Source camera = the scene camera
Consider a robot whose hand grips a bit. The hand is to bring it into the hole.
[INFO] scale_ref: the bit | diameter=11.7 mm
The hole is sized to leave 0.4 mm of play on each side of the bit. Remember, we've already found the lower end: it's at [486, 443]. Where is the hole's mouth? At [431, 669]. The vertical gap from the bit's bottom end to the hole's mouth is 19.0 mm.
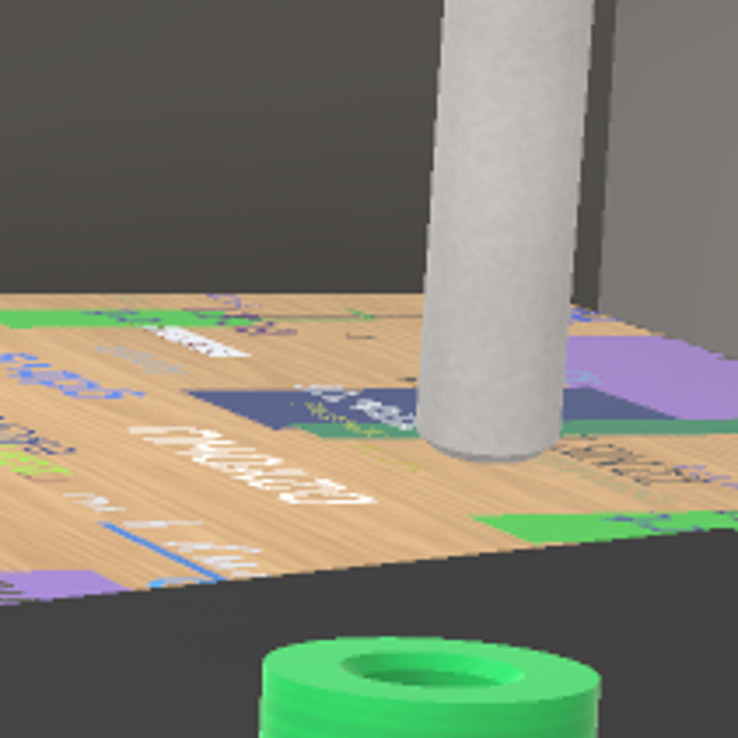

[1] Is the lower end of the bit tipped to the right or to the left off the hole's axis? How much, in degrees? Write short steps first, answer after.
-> Lower end at [486, 443]
30 mm back along its center line: [512, 88]
If it were straight, that would be at [507, 72]
The difference has a component of 5.4 px to the right
At about 12.6 px/mm, that's 5.4 / 12.6 = 0.4 mm
Its top leans asin(0.4 / 30) = 1° that way, so its lower end points to the left
=> left, 1 degree
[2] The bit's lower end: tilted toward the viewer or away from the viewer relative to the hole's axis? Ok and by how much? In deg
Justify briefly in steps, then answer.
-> If it were straight, the bit would be seen about 81° from end-on
It's seen about 70° from end-on
Its top leans 81 - 70 = 11° toward the viewer, so its lower end points away from the viewer
=> away, 11 degrees
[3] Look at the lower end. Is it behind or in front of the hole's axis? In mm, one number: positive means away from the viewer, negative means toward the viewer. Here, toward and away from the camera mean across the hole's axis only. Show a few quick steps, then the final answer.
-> Lower end at [486, 443], hole at [431, 669]
Gap along the axis ≈ 19.0 mm
Pushed straight in, it lands at [473, 674]
Its miss has a component of 2.4 px toward the viewer
Scale that way ≈ 2.31 px/mm
Offset = 2.4 / 2.31 = 1.0 mm
=> -1.0
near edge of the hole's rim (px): [430, 684]
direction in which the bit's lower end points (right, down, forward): [-0.08, 0.92, 0.37]
